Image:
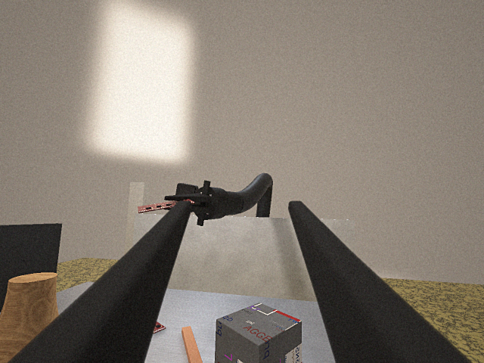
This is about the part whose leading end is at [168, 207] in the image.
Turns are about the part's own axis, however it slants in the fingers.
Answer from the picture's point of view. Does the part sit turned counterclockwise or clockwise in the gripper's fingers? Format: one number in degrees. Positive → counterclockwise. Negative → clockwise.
+17
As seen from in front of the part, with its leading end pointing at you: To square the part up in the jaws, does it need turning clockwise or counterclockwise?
Clockwise
